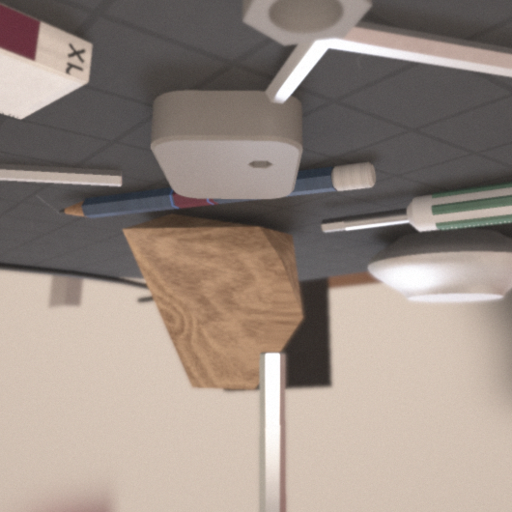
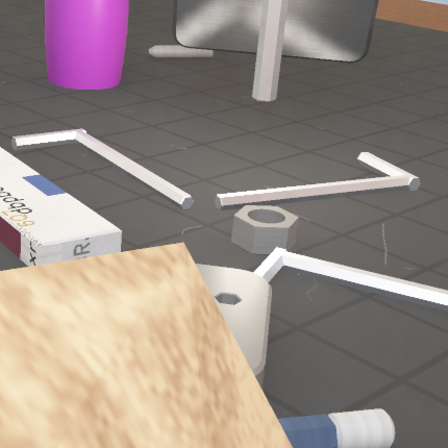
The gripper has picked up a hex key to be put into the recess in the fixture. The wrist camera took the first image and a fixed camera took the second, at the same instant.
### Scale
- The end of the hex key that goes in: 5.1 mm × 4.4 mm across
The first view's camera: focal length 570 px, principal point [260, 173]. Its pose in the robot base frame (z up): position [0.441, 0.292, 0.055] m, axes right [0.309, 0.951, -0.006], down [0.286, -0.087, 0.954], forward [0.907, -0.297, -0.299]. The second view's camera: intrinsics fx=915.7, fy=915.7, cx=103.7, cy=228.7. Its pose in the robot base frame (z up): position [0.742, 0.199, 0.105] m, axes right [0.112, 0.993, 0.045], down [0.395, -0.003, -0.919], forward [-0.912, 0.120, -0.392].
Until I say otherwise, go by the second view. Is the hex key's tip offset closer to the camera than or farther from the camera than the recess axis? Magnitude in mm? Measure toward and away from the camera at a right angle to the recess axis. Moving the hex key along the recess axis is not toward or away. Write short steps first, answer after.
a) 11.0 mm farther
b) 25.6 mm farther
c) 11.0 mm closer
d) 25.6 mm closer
The second view: tip at [263, 99], recess at [227, 298]
The first view: tip at [272, 352], recess at [260, 164]
Let g be the gap along the axis, d the offset away from the second view's camera, and s the offset to the right in the second view
s ≈ 2.9 mm
In the second view it looks 43.4 mm out along the axis: 0.89 g + 0.45 d = 43.4
In the first view it looks 37.6 mm out along the axis: 0.95 g - 0.31 d - 0.01 s = 37.6
Solving: g = 43.2 mm, d = 11.0 mm
Final answer: a
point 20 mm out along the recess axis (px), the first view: [260, 246]
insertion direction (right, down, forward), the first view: [0.01, -0.95, 0.30]
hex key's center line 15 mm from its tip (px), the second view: [272, 29]
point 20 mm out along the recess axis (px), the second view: [237, 215]
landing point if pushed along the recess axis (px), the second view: [243, 279]
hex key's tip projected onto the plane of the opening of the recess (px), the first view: [272, 149]

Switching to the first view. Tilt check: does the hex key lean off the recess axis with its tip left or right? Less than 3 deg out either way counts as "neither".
neither

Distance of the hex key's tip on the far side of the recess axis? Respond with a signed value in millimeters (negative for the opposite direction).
-10.8

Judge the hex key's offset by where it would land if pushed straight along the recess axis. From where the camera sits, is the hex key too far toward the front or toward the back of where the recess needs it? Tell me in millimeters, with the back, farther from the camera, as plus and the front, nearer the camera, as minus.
-10.8 mm
